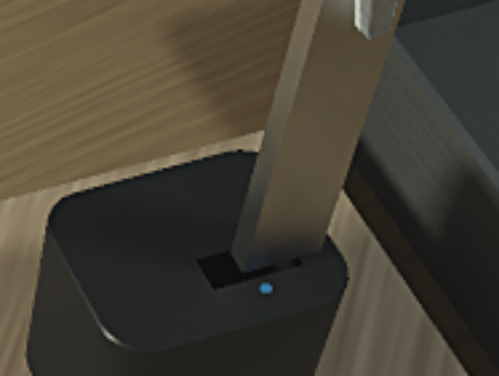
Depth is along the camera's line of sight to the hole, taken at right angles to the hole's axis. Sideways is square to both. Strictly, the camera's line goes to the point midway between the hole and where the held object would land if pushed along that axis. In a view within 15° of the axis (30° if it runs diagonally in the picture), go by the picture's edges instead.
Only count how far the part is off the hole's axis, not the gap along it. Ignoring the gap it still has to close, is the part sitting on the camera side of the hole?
No
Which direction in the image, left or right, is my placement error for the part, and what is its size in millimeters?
Right, 4 mm
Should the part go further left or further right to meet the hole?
left
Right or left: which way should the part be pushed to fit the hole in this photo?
It should be pushed to the left.
